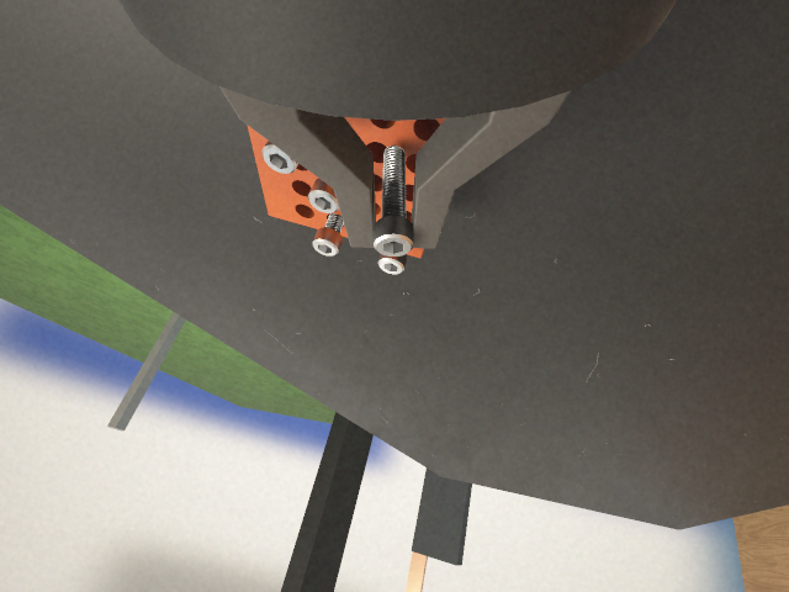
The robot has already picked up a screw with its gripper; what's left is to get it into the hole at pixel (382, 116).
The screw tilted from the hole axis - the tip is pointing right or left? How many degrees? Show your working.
Tip at [394, 153]
30 mm back along its center line: [393, 222]
If it were straight, that would be at [372, 217]
The difference has a component of 21.9 px right
At about 3.14 px/mm, that's 21.9 / 3.14 = 7.0 mm
Its back end leans asin(7.0 / 30) = 13° that way, so its tip points left
Answer: 13° left
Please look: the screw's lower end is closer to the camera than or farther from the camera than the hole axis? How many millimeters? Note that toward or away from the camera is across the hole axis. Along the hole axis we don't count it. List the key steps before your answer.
Tip at [394, 153], hole at [382, 116]
Gap along the axis ≈ 3.0 mm
Pushed straight in, it lands at [396, 147]
Its miss has a component of 22.8 px farther from the camera
Scale that way ≈ 2.37 px/mm
Offset = 22.8 / 2.37 = 9.6 mm
Answer: 9.6 mm farther
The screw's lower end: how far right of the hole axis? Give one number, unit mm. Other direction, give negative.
8.2
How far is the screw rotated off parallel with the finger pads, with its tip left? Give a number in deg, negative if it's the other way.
0
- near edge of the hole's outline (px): [386, 104]
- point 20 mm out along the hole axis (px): [366, 157]
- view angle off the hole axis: 39°
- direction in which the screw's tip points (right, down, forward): [0.01, -0.90, 0.43]
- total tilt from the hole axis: 13°
